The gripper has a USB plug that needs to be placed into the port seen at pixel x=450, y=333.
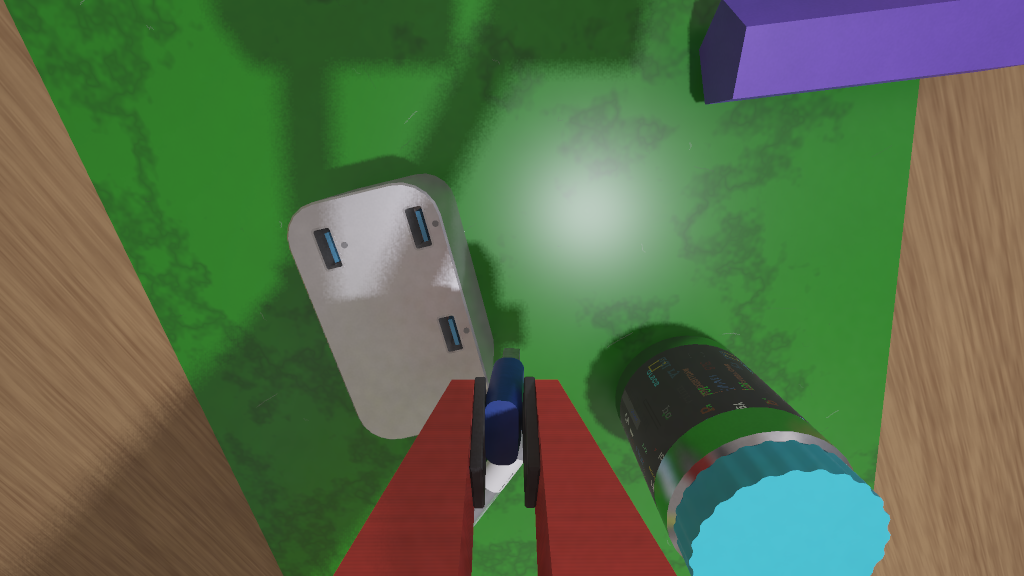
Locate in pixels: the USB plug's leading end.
x=511, y=367

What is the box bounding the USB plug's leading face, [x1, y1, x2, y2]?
[504, 347, 519, 386]

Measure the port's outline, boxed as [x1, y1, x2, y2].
[438, 315, 463, 352]

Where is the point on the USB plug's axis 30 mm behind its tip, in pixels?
x=502, y=427

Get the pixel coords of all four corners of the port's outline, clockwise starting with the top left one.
x=438, y=318, x=453, y=315, x=463, y=348, x=448, y=352

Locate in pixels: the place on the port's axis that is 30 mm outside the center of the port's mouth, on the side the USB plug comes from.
x=437, y=380

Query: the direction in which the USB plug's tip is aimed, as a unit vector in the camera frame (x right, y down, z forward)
[0.07, -0.27, 0.96]

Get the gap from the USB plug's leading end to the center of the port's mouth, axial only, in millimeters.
22 mm

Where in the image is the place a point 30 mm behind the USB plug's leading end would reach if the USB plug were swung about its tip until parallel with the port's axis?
x=514, y=433

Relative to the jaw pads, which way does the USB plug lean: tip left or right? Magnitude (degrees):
Right, 5°

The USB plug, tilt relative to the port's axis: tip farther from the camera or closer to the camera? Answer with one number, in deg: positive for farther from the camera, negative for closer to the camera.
2

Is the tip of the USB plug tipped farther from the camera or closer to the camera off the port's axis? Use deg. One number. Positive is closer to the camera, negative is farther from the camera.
-2

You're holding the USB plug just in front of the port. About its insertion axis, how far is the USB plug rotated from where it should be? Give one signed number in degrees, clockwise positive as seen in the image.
+13°

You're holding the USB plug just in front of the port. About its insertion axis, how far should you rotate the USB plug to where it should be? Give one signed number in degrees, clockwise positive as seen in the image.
-13°

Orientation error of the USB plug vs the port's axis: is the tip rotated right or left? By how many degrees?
Right, 5°

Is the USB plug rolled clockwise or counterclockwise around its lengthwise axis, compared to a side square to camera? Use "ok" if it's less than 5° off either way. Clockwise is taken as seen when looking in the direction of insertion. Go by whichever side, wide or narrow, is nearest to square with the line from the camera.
Counterclockwise
